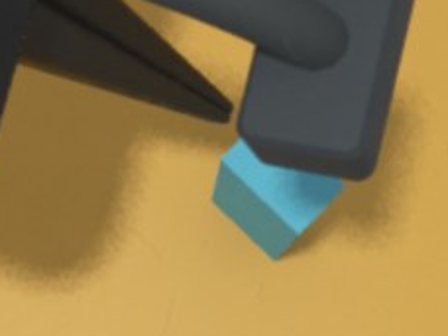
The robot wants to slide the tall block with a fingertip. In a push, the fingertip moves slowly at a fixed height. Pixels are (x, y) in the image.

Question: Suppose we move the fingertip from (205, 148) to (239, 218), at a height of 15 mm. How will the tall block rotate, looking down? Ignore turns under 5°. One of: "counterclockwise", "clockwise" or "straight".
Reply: counterclockwise
